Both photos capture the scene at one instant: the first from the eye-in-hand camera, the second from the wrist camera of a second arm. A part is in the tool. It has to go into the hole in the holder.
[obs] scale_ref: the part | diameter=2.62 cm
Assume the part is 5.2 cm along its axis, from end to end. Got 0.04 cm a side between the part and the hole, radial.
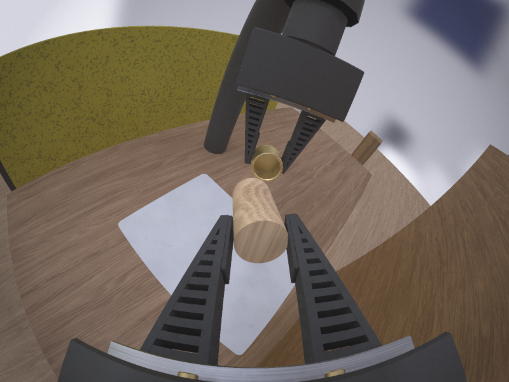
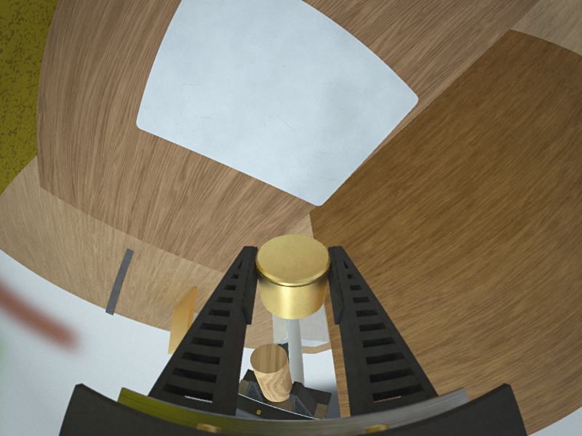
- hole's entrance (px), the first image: (267, 167)
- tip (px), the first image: (251, 195)
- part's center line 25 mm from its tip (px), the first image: (255, 214)
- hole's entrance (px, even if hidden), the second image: (293, 293)
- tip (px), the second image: (268, 358)
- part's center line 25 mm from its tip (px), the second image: (273, 374)
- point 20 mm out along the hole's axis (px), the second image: (293, 316)
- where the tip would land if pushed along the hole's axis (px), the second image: (257, 301)
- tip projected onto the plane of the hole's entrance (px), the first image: (252, 158)
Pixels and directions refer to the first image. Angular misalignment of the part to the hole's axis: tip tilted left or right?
left
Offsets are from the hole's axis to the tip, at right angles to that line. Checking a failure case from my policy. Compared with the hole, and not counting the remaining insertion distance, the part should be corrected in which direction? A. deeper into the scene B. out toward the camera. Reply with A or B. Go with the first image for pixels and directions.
A
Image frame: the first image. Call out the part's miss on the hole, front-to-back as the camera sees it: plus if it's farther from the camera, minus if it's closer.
-11 mm
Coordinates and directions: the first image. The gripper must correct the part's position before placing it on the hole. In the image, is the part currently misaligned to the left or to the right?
To the left
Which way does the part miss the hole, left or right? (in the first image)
left
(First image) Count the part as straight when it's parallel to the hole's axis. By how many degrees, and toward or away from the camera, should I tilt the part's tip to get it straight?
7 degrees, toward the camera.
